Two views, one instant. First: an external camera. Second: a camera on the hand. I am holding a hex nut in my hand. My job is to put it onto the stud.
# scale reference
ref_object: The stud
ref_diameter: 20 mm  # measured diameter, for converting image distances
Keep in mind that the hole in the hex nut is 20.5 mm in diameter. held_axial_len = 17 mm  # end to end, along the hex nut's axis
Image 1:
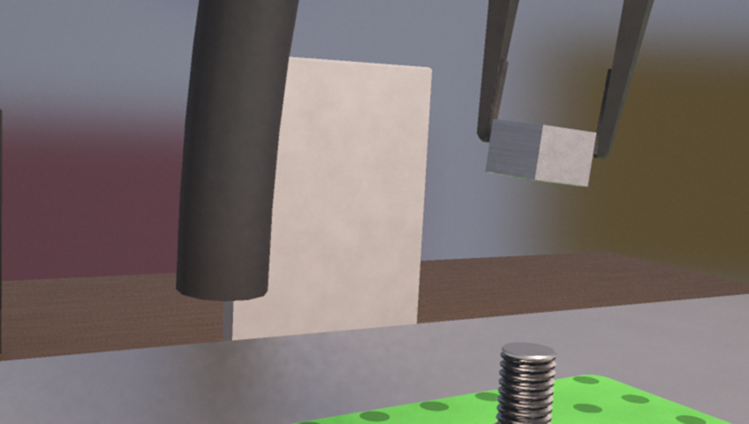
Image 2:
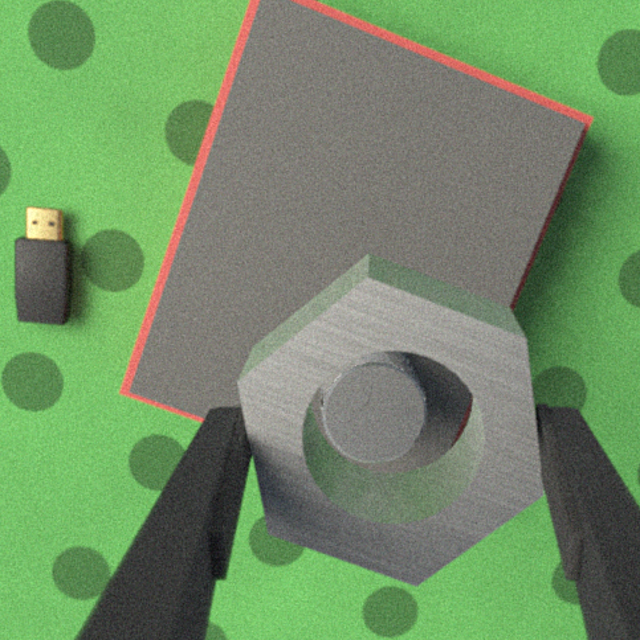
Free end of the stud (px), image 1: (528, 349)
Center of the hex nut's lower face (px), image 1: (536, 178)
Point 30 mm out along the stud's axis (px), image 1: (535, 264)
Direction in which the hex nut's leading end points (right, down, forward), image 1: [-0.14, 0.99, 0.09]
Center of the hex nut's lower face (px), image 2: (392, 397)
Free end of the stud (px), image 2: (375, 414)
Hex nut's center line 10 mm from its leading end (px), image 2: (392, 420)
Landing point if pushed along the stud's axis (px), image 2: (366, 321)
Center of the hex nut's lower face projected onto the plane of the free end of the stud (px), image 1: (522, 361)
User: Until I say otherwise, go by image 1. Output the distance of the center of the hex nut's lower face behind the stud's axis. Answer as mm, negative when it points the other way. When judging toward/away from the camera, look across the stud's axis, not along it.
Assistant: -17
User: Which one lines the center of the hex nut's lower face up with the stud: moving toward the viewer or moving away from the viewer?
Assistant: Away
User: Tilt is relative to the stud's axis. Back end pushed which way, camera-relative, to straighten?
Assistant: Toward the camera.
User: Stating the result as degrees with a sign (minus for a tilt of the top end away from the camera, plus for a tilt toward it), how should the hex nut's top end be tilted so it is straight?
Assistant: +2°
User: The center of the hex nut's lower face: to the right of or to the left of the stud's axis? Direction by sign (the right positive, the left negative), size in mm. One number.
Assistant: -2
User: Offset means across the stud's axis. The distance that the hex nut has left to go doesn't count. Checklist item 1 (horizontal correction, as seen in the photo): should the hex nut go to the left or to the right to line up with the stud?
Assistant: Right
